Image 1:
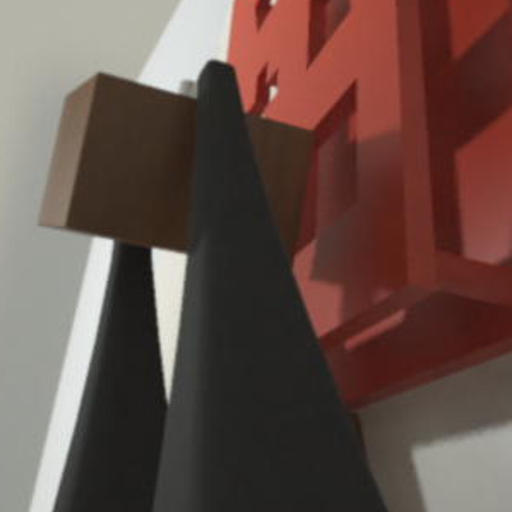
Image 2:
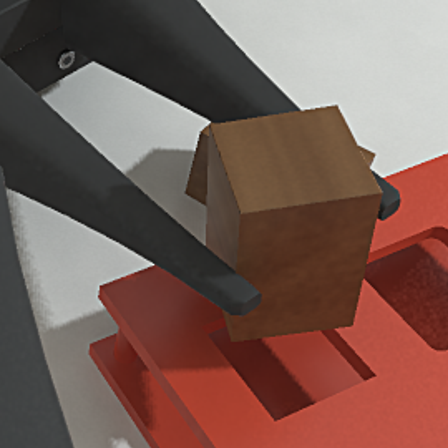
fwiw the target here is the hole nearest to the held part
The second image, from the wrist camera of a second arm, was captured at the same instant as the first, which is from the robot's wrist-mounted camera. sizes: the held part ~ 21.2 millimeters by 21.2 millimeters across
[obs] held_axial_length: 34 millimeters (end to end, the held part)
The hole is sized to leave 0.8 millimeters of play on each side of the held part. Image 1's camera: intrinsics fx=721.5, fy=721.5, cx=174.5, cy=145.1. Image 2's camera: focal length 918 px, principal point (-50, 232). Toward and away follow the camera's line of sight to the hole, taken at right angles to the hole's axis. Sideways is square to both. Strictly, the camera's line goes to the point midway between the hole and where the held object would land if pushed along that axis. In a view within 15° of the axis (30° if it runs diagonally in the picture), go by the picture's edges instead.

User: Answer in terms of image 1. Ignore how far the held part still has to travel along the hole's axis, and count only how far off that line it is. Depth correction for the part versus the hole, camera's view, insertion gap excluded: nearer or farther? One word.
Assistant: farther
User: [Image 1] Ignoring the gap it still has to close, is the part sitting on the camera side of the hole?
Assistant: Yes
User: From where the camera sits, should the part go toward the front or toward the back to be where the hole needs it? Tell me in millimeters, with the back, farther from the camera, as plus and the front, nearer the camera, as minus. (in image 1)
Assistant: +3.5 mm
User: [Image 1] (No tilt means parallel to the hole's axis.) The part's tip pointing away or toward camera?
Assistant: away
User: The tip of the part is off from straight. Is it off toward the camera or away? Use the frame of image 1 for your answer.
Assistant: away
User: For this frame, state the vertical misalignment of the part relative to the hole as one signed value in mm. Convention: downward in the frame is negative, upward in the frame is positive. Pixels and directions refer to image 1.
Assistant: -7.4 mm
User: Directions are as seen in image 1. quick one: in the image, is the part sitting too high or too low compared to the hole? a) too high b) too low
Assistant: b
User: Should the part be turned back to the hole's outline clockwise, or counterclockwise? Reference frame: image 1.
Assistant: counterclockwise
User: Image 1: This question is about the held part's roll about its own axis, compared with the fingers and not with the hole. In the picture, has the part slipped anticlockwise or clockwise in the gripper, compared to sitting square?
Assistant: clockwise
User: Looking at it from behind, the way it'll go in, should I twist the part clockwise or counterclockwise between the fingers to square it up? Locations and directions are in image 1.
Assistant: counterclockwise
